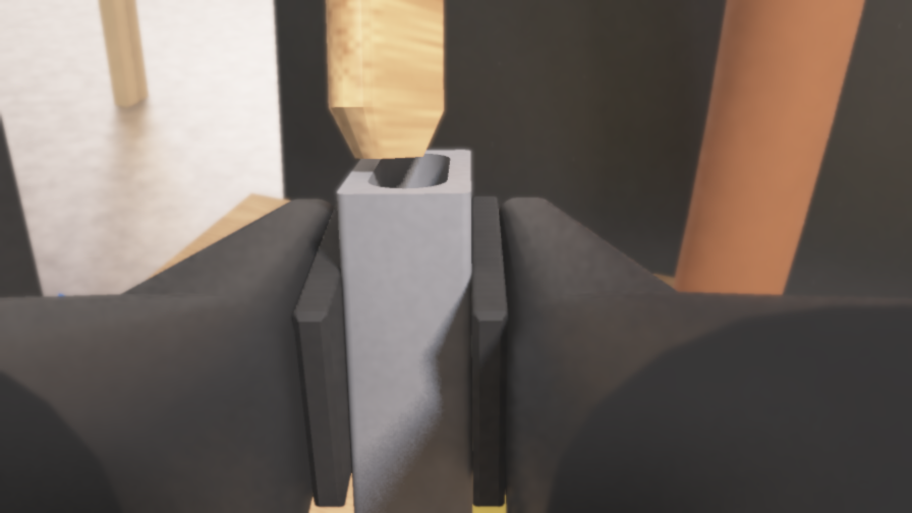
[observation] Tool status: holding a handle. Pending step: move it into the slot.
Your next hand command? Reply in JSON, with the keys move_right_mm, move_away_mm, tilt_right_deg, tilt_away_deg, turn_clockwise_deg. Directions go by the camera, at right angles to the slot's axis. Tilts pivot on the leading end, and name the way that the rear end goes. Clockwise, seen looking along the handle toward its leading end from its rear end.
{"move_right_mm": 1.8, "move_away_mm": -1.6, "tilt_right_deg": -1, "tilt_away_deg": -8, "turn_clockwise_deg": -24}
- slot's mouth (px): [411, 169]
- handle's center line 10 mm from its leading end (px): [388, 36]
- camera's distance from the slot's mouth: 6.9 cm
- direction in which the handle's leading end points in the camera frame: [0.00, 0.99, 0.14]
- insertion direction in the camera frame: [0.01, 0.96, 0.29]
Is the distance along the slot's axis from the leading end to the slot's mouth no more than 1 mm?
yes
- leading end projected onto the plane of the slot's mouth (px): [390, 166]
